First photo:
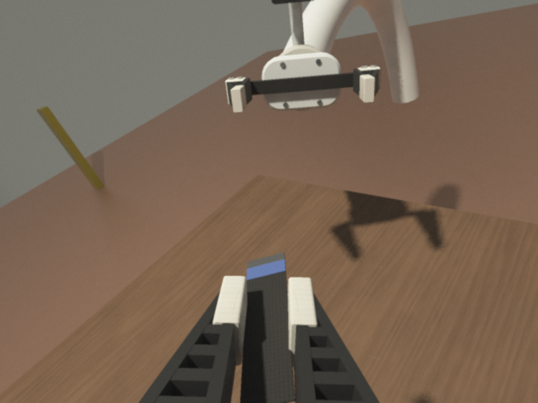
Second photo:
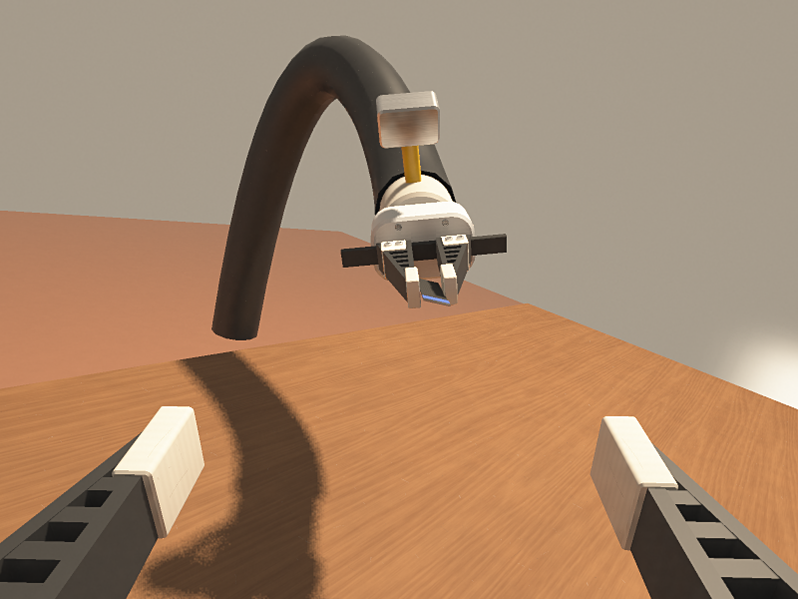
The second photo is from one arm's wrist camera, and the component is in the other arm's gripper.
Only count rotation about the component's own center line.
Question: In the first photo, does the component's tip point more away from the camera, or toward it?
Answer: Away
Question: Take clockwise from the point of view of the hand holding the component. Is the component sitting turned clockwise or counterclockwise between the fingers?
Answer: Counterclockwise
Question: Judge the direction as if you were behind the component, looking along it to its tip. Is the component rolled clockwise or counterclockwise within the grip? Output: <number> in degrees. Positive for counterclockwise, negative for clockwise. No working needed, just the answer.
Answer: 19
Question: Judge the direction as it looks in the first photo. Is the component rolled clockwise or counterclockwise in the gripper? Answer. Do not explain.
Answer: Counterclockwise
